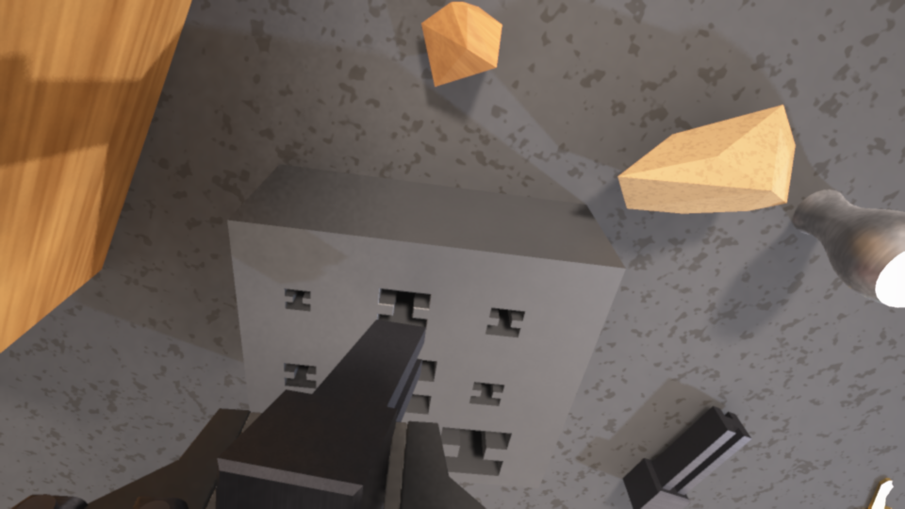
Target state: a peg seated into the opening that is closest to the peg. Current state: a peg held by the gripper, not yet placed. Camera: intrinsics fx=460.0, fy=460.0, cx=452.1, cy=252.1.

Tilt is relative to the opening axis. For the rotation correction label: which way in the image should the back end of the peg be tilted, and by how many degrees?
Right, 10°
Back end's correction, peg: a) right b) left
a
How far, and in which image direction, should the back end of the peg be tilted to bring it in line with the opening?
10° to the right
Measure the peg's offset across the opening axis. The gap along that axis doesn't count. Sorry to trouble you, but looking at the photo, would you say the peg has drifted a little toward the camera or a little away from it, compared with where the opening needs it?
away
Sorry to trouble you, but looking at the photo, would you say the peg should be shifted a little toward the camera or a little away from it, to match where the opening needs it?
toward
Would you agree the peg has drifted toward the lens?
No
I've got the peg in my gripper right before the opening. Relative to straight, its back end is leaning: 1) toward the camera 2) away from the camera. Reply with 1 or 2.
1
